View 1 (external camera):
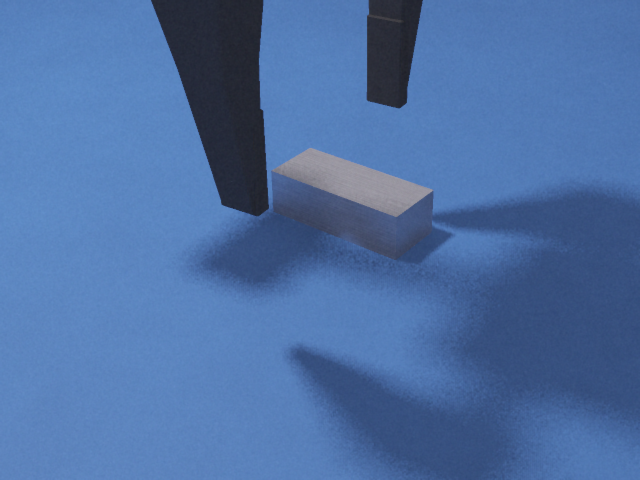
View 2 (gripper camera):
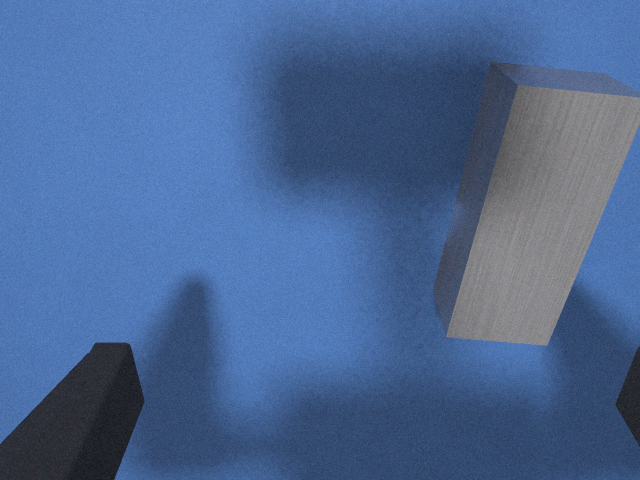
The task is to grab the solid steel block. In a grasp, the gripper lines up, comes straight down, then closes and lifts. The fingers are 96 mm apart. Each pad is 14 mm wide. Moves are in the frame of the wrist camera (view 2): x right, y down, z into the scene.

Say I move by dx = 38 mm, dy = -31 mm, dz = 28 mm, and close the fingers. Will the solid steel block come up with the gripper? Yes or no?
Yes

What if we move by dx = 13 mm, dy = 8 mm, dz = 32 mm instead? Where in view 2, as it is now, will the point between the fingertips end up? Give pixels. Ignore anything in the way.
(415, 372)

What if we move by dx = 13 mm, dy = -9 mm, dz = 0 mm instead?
(444, 330)
